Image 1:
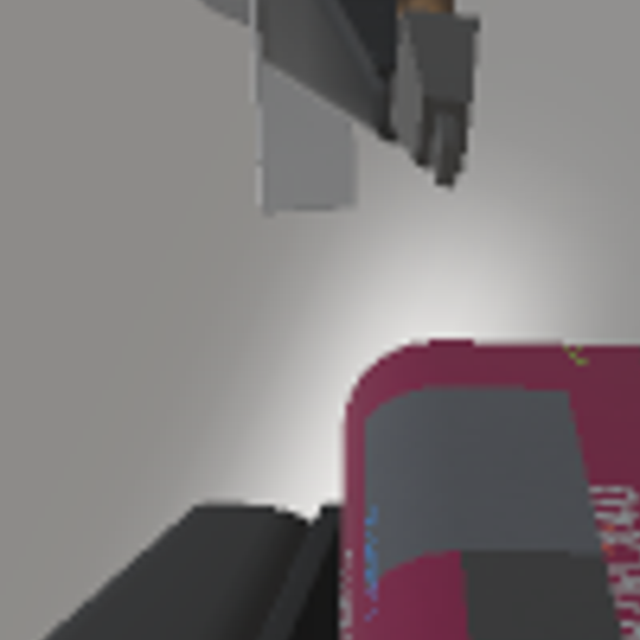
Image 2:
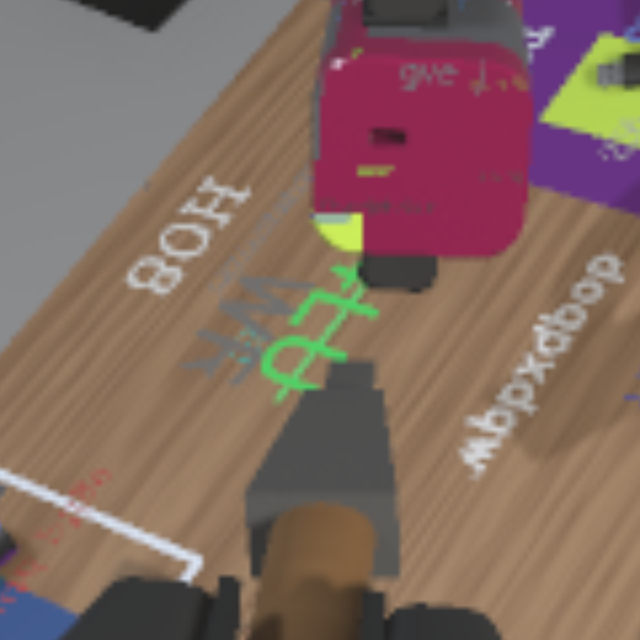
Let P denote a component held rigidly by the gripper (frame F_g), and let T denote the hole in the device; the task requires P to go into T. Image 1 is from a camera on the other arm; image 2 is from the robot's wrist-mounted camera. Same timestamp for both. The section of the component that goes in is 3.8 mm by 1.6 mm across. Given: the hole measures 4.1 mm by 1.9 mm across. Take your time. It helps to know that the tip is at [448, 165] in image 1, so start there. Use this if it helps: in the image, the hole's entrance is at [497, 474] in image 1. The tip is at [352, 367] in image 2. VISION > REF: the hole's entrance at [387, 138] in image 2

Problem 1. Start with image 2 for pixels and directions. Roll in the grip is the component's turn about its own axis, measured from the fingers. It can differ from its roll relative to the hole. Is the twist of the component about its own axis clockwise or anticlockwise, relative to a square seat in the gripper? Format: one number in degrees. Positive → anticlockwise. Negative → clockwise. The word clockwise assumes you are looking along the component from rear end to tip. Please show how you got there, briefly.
Across its tip, its midline runs from [330, 367] to [375, 367]
Square in the fingers, that would run from [330, 364] to [375, 369]
So it's rolled about 7° anticlockwise
So: 7
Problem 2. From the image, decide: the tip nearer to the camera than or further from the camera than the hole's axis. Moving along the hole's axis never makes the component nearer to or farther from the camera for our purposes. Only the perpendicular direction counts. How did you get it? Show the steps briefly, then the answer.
Image 2: tip at [352, 367], hole at [387, 138]
Image 1: tip at [448, 165], hole at [497, 474]
Let g be the gap along the axis, d the offset away from image 2's camera, and s the offset to the right in image 2
s ≈ -1.2 mm
In image 2 it looks 18.8 mm out along the axis: 0.34 g + 0.94 d + 0.01 s = 18.8
In image 1 it looks 25.3 mm out along the axis: 0.42 g - 0.1 d - 0.9 s = 25.3
Solving: g = 57.5 mm, d = -0.8 mm
So: Nearer
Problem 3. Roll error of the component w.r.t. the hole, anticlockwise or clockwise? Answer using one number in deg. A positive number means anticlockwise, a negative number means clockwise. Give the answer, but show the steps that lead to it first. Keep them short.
Across its tip, its midline runs from [330, 367] to [375, 367]
Matched to the hole, that would run from [330, 365] to [375, 368]
So it's rolled about 4° anticlockwise
So: 4
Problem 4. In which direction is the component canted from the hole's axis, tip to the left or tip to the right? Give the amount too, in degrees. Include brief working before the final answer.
Tip at [352, 367]
30 mm back along its center line: [319, 557]
If it were straight, that would be at [332, 561]
The difference has a component of 13.6 px to the left
At about 14.42 px/mm, that's 13.6 / 14.42 = 0.9 mm
Its rear end leans asin(0.9 / 30) = 2° that way, so its tip points to the right
So: Right, 2°
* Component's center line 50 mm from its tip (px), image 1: [425, 5]
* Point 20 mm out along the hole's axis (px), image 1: [479, 348]
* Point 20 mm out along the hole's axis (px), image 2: [381, 206]
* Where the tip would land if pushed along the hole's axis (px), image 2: [377, 131]
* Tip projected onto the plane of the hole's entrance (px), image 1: [486, 455]
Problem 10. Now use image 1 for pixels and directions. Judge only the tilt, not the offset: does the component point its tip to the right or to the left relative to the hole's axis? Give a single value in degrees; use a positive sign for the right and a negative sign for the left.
0
